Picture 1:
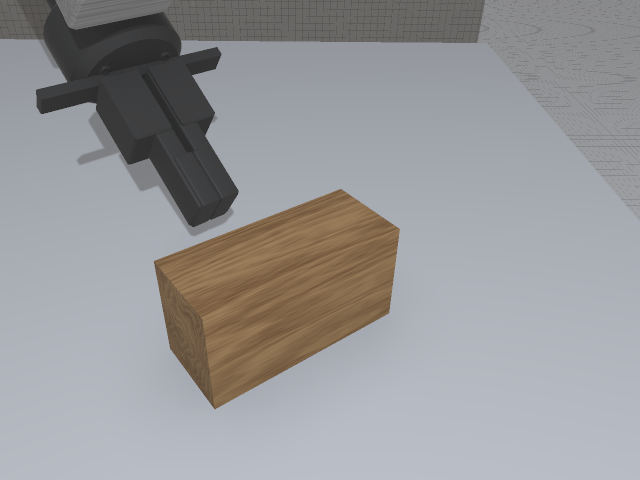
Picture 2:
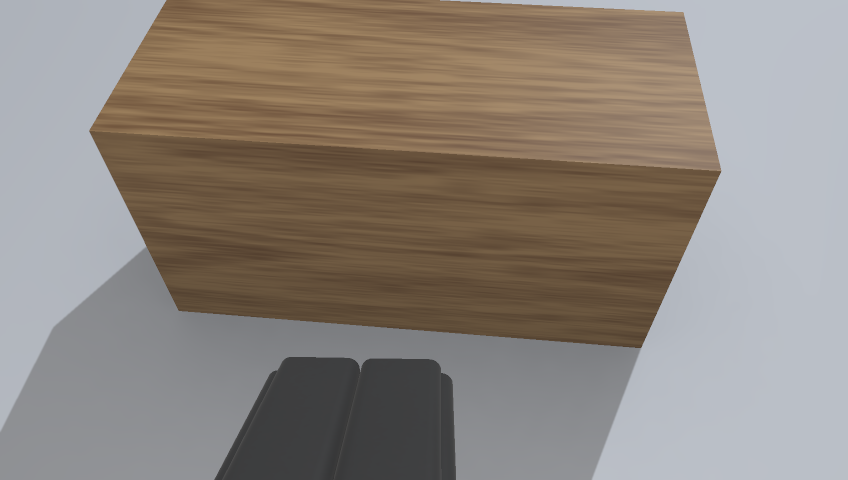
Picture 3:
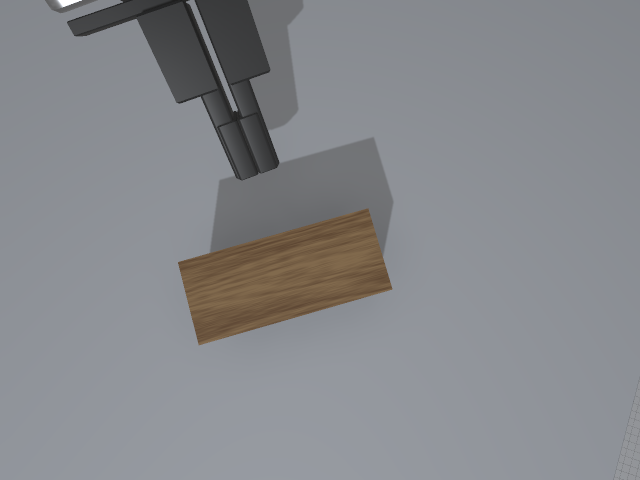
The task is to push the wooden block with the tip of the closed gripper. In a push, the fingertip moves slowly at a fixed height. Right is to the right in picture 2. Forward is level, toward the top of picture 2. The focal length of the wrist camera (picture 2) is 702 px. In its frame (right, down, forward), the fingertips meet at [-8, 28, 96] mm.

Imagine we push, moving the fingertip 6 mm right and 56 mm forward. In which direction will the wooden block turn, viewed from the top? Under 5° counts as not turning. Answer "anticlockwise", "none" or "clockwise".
none
